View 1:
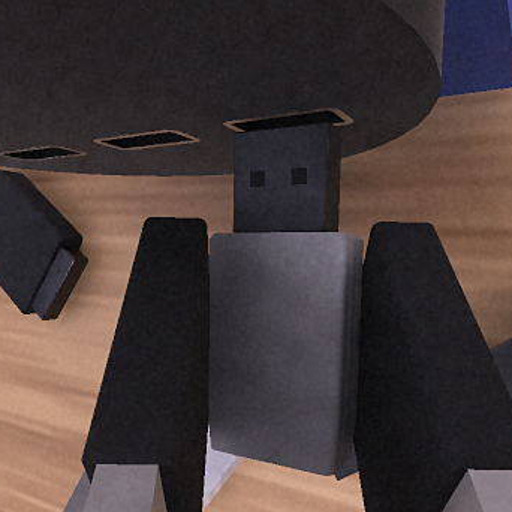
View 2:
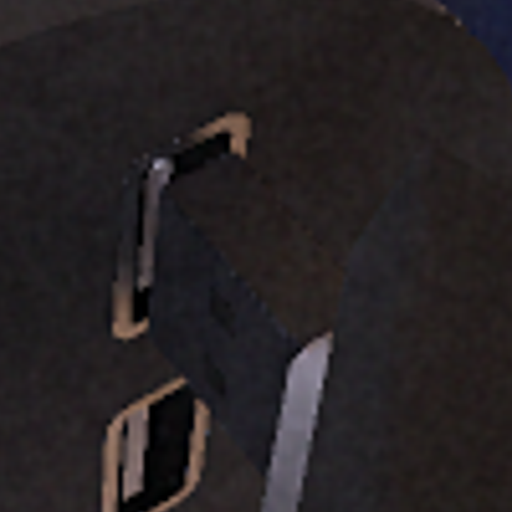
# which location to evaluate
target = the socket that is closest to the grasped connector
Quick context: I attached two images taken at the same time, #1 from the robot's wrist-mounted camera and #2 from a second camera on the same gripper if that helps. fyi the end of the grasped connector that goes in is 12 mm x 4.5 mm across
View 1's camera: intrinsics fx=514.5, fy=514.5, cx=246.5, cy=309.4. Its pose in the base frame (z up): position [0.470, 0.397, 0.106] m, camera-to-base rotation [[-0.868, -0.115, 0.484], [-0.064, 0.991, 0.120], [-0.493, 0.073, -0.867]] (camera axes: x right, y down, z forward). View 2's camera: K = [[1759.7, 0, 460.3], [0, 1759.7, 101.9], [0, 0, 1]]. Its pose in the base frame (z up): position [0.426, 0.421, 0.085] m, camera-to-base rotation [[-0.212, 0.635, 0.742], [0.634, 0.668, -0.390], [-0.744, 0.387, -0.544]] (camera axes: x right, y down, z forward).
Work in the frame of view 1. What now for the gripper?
It's lined up and straight, so slide it straight in.
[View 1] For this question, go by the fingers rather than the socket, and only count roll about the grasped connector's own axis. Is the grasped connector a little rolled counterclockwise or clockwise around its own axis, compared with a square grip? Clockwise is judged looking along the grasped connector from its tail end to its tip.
counterclockwise
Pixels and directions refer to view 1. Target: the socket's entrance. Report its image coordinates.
(287, 122)
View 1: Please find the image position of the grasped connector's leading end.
(287, 130)
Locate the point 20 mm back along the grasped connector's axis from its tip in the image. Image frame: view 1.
(282, 301)
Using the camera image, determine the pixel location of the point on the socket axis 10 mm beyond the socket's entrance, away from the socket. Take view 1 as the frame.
(284, 208)
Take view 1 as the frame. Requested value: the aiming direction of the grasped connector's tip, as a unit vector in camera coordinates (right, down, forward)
[0.02, -1.00, -0.09]
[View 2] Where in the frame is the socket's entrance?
(178, 230)
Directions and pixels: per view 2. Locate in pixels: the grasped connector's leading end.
(187, 243)
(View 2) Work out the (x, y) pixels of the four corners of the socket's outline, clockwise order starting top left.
(140, 169), (232, 125), (212, 283), (128, 328)
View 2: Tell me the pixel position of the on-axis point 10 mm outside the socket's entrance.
(300, 371)
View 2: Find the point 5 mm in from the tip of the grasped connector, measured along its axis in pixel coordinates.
(247, 313)
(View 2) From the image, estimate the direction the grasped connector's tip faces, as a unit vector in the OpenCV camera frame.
[-0.64, -0.63, 0.43]
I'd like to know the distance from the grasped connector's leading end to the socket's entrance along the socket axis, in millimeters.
1
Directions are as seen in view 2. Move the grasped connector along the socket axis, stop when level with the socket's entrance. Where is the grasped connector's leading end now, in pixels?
(176, 230)
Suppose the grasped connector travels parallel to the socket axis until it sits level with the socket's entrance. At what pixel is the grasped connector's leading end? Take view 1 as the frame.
(287, 122)
